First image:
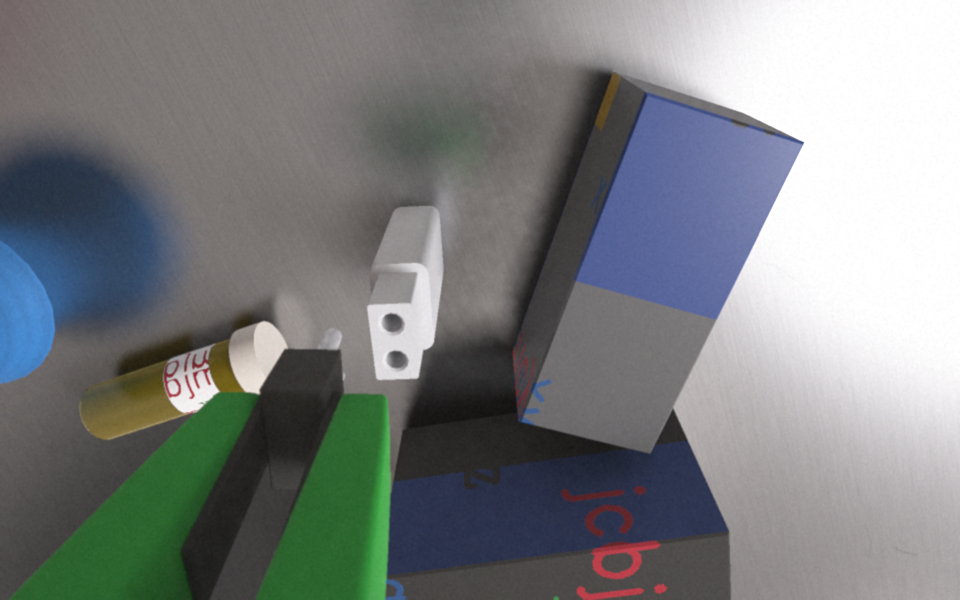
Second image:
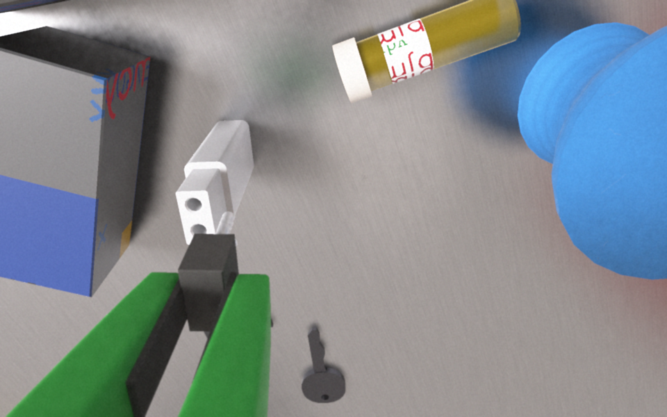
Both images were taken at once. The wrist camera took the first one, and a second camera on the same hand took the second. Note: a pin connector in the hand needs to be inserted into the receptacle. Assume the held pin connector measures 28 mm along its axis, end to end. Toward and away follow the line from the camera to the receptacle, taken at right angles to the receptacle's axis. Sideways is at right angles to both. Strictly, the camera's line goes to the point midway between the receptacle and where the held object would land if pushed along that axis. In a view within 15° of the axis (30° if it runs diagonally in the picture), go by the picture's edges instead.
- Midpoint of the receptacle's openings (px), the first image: (393, 342)
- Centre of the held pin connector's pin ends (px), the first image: (335, 355)
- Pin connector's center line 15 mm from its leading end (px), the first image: (316, 397)
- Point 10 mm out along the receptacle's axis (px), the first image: (386, 369)
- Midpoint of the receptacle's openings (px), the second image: (196, 218)
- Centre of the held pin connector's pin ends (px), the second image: (230, 229)
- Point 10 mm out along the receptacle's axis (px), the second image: (186, 238)
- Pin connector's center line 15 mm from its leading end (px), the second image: (218, 265)
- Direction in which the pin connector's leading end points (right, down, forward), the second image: [0.00, -0.51, 0.86]
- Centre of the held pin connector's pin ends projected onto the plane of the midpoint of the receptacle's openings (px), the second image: (234, 219)
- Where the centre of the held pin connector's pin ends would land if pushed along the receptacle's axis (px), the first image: (340, 341)
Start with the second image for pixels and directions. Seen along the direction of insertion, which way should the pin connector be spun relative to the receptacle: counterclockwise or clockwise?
It should be spun counterclockwise.
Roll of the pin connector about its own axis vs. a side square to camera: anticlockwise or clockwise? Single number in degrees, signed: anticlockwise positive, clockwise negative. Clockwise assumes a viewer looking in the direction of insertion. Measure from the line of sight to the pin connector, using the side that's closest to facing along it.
21
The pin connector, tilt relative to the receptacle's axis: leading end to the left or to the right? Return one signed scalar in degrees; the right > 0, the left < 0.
-1
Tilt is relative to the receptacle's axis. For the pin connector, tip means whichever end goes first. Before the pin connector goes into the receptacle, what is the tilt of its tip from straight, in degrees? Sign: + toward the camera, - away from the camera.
+3°
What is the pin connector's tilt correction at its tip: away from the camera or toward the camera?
The tip needs 3° away from the camera.
